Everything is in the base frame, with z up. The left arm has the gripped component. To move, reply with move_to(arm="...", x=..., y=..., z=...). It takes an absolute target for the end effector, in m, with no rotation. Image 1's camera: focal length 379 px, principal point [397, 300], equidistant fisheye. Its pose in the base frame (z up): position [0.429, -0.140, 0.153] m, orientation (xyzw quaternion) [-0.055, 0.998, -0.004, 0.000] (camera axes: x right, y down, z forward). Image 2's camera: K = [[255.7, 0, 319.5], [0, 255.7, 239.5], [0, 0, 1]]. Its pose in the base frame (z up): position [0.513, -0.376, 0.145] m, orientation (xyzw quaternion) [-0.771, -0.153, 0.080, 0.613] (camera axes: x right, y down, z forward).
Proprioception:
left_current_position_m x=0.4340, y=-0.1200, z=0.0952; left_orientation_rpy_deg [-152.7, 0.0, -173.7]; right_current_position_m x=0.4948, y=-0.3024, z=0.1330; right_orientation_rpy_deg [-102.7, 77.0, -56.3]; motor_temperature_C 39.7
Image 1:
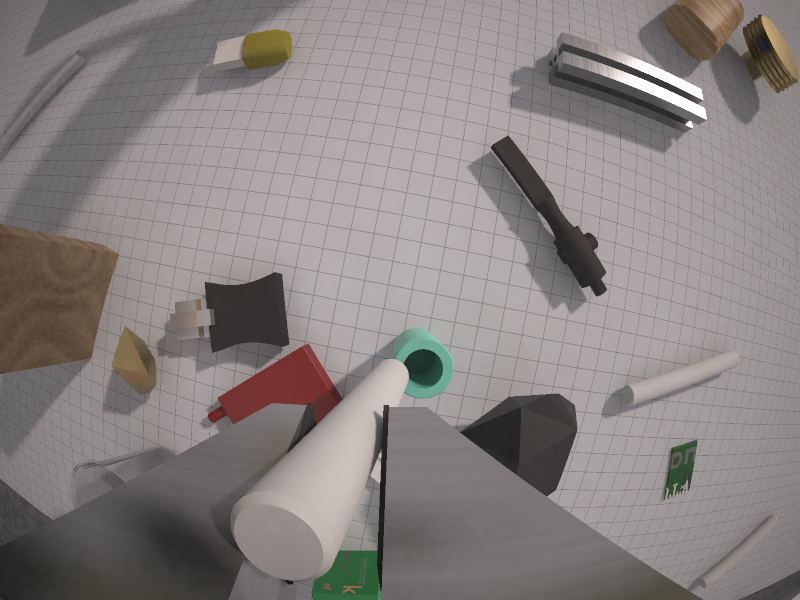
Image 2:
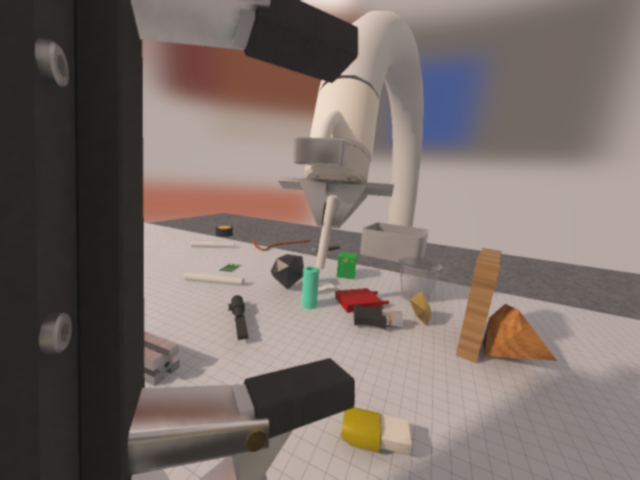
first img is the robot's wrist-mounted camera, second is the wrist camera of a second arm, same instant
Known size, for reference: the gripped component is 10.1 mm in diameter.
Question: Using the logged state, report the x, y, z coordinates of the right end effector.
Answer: x=0.4948, y=-0.3024, z=0.1330
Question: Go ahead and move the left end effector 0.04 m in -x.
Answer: move_to(arm="left", x=0.3940, y=-0.1200, z=0.0952)
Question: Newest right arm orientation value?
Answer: [-102.7, 77.0, -56.3]
